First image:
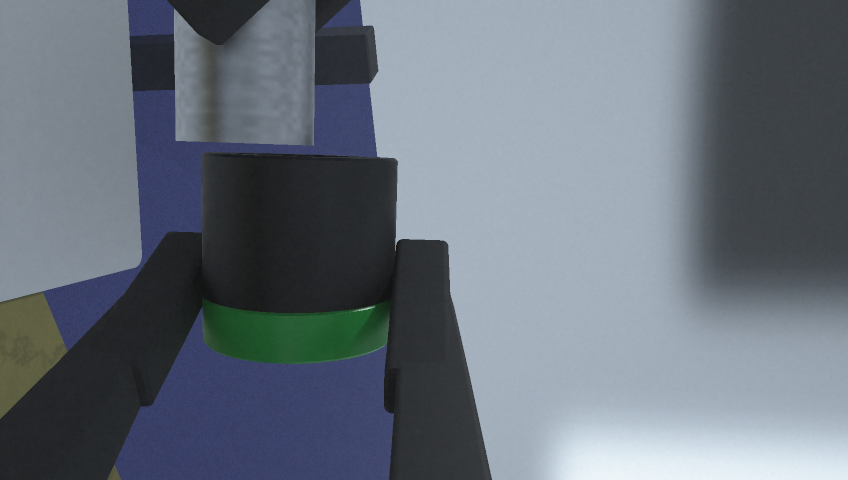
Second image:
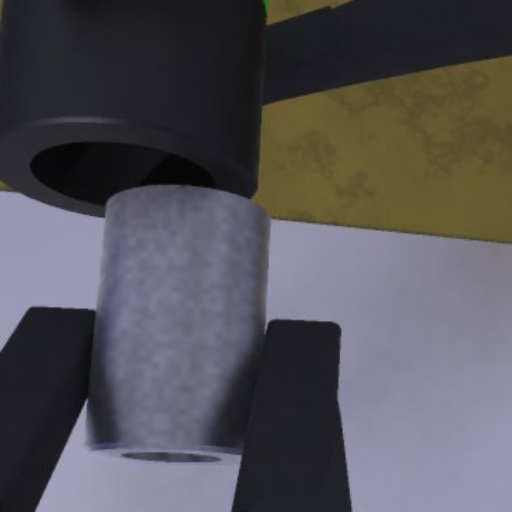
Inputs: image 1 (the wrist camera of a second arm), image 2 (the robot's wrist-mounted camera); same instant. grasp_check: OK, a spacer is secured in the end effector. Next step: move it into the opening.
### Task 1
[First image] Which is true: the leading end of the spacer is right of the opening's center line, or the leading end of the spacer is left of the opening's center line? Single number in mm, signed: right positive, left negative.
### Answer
-8
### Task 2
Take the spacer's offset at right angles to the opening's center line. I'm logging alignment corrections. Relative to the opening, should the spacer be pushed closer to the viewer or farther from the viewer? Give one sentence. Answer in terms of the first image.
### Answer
It should be pushed farther from the viewer.
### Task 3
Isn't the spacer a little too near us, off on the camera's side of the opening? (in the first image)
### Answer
Yes
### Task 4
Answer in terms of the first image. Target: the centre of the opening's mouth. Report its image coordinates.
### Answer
(302, 155)
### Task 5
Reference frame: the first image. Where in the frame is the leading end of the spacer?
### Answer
(246, 143)
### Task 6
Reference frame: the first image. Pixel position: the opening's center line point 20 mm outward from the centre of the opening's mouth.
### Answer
(303, 27)
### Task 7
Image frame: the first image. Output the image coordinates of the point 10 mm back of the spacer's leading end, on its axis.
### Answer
(246, 75)
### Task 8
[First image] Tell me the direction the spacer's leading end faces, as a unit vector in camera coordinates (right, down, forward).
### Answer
[-0.03, 0.99, 0.13]
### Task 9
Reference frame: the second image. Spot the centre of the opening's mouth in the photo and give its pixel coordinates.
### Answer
(124, 179)
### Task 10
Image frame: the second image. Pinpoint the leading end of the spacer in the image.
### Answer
(189, 215)
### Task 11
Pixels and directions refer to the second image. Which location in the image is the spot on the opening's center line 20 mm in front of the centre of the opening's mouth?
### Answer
(109, 347)
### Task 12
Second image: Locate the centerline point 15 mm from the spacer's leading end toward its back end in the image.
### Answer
(181, 334)
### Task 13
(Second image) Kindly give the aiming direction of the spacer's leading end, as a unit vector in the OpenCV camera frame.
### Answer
[0.02, -0.97, 0.25]
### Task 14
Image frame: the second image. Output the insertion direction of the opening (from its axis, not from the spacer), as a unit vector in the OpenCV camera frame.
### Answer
[0.02, -0.97, 0.25]
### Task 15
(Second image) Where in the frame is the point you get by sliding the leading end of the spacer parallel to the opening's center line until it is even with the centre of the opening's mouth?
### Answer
(190, 203)
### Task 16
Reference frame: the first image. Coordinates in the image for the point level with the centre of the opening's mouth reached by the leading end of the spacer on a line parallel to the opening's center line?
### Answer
(246, 154)
